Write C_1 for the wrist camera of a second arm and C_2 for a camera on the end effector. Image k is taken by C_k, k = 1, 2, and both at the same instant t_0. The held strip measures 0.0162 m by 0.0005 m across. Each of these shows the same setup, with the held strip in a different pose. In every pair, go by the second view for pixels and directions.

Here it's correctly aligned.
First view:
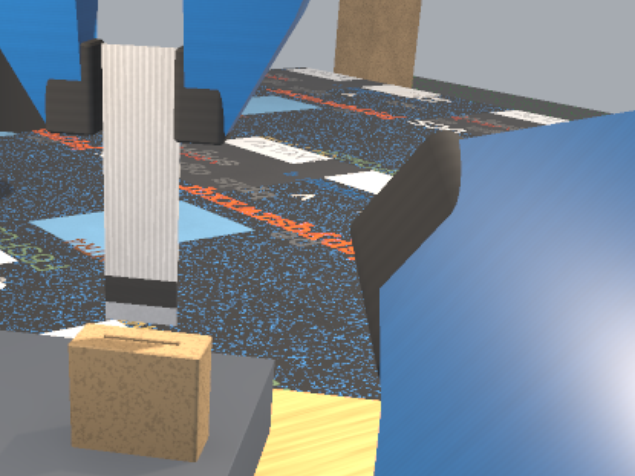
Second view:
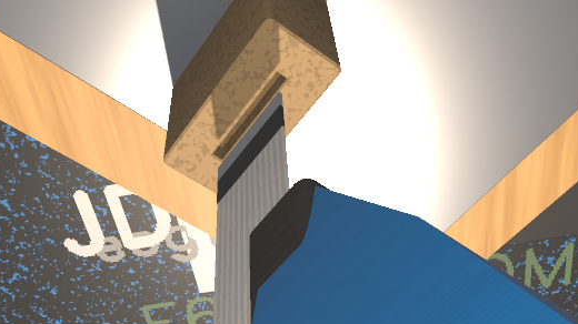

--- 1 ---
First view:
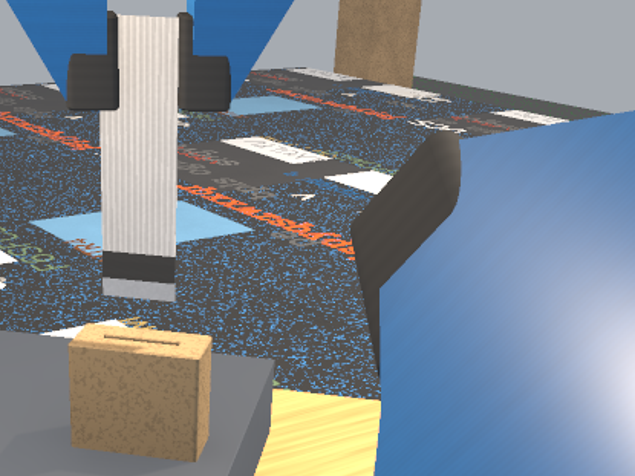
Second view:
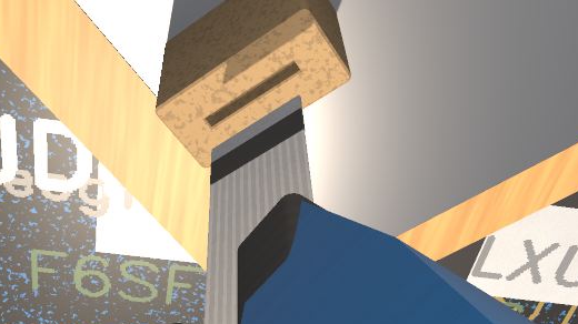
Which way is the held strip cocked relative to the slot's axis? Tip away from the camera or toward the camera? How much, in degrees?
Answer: 0°

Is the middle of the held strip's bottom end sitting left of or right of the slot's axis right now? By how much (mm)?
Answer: right, 0.4 mm

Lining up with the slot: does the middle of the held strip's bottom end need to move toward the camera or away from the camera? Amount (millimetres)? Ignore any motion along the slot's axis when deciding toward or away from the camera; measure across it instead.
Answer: away, 0.3 mm

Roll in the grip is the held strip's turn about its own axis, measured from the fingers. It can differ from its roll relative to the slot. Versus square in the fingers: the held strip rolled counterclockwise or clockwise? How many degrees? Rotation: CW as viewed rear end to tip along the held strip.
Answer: clockwise, 20°

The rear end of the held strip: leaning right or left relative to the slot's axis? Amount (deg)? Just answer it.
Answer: 0°
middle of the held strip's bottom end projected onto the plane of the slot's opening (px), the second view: [254, 93]
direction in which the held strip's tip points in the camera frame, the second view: [0.00, -0.67, 0.74]

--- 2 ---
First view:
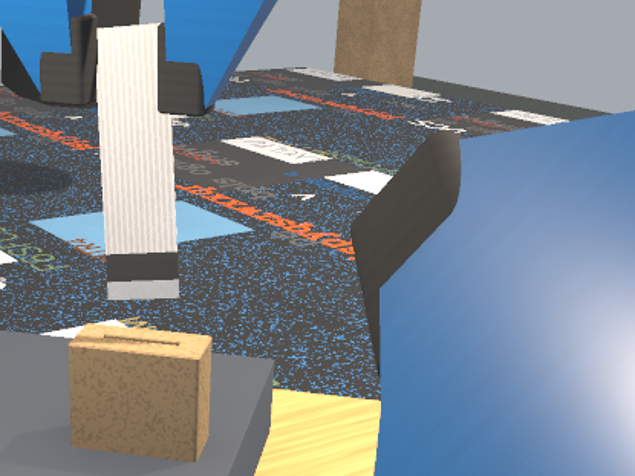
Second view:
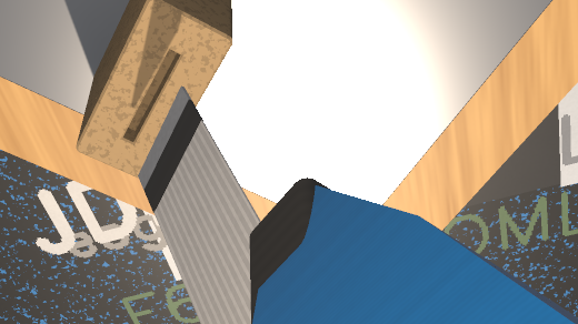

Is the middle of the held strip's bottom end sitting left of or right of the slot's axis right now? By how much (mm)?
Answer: right, 2.1 mm

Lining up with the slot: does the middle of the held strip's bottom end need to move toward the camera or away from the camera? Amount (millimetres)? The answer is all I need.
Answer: toward, 0.7 mm

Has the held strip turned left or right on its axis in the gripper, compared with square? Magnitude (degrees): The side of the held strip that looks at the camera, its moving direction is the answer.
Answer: left, 5°

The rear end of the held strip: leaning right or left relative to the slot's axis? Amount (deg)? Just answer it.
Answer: right, 18°
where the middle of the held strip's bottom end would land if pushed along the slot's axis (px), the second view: [163, 104]
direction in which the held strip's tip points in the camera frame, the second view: [-0.32, -0.66, 0.68]

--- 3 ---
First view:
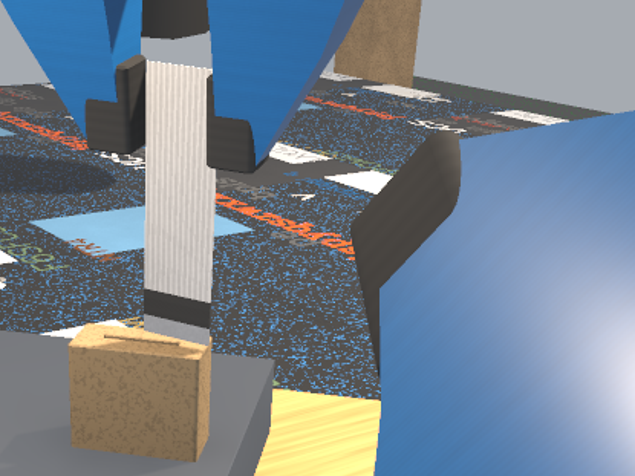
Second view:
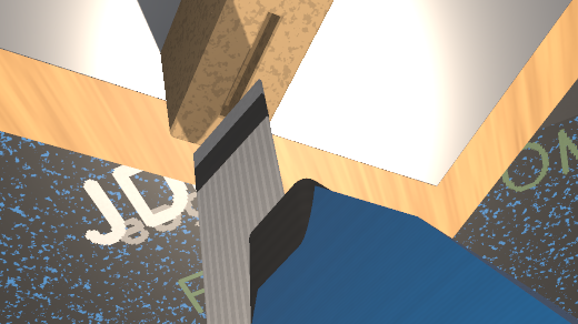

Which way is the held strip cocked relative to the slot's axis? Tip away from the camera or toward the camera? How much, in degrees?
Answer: away, 1°

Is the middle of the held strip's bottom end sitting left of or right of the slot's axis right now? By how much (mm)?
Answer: left, 5.1 mm

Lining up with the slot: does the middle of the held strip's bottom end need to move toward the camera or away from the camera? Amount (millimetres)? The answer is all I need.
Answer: toward, 6.3 mm

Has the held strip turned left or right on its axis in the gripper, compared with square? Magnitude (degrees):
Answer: right, 4°

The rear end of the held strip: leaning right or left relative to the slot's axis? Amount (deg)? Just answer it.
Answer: left, 2°
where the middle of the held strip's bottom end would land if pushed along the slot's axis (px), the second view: [225, 113]
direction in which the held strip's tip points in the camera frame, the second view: [-0.08, -0.71, 0.70]

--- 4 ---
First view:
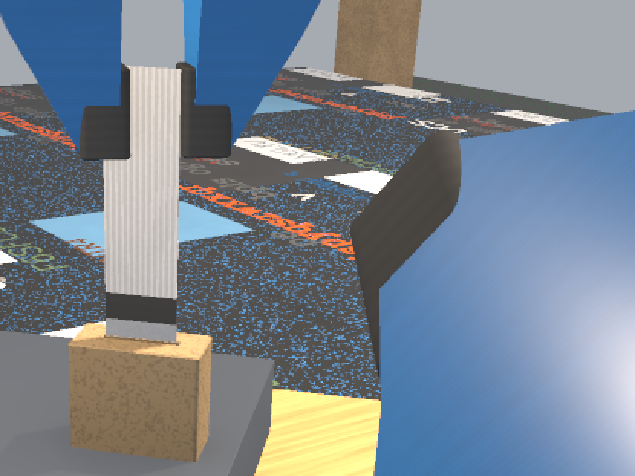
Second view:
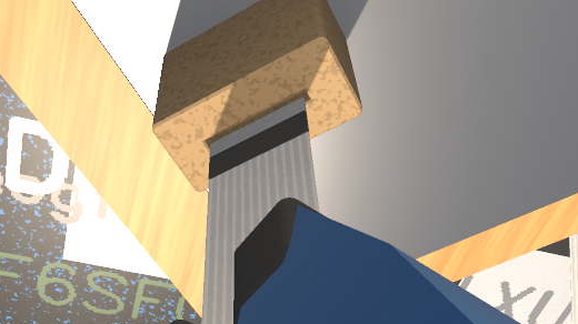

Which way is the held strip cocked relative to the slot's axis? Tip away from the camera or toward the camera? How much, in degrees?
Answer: 0°

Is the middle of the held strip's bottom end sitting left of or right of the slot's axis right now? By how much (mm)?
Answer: 0.0 mm

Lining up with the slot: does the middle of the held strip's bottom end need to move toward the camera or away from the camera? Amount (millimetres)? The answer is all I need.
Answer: 0.0 mm

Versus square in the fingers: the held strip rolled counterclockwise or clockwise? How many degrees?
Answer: clockwise, 25°

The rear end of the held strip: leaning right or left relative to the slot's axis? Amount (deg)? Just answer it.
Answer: 0°
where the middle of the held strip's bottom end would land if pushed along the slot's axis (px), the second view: [256, 121]
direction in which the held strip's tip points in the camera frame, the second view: [0.00, -0.67, 0.74]
